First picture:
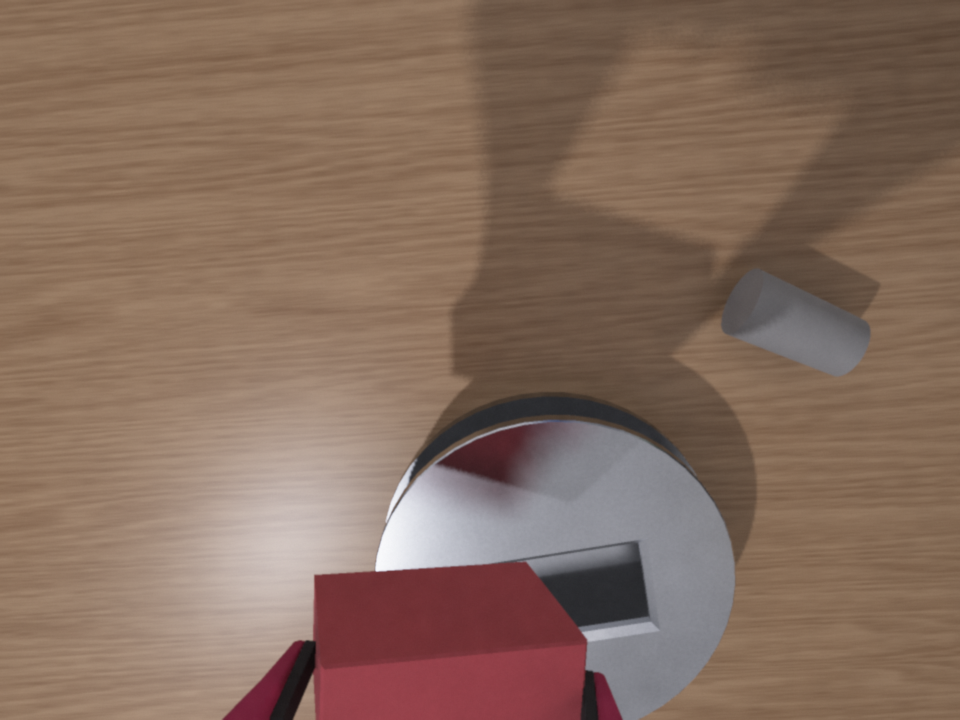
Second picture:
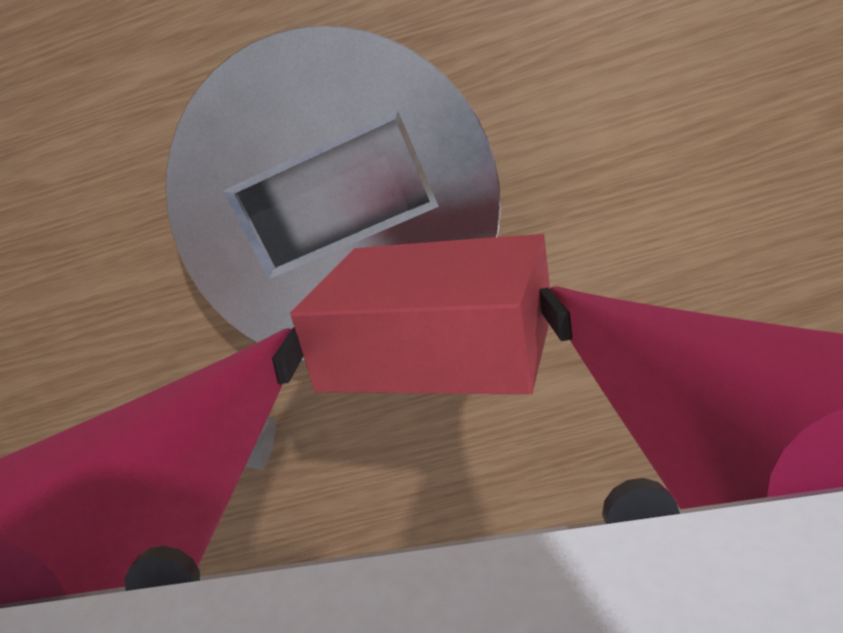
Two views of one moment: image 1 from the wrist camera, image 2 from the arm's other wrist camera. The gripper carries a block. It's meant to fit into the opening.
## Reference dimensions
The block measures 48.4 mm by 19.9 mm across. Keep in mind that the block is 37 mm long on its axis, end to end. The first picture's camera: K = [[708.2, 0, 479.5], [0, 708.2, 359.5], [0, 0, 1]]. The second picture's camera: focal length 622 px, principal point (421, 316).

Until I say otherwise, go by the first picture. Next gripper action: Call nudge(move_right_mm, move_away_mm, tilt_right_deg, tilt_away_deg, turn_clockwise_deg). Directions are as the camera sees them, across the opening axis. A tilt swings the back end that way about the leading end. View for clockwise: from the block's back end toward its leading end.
nudge(32.8, 23.0, -16, 7, -14)

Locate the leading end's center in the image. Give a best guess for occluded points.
(422, 608)

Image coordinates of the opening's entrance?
(551, 601)

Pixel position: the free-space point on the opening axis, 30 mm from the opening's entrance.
(561, 673)

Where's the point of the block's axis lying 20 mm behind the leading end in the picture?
(439, 655)

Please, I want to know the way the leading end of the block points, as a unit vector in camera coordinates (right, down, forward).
[-0.26, -0.13, 0.96]

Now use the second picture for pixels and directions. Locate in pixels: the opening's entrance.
(330, 198)

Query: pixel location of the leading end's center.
(451, 277)

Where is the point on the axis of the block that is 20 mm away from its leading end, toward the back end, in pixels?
(429, 314)

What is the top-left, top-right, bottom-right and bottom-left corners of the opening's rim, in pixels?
(231, 194), (394, 119), (429, 203), (271, 271)

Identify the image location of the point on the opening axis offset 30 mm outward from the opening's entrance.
(307, 214)

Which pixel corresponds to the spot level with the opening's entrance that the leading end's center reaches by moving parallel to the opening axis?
(452, 247)

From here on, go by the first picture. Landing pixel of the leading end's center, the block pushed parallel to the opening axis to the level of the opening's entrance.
(434, 529)

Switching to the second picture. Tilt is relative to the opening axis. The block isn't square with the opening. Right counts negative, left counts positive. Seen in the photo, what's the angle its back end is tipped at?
13.4°
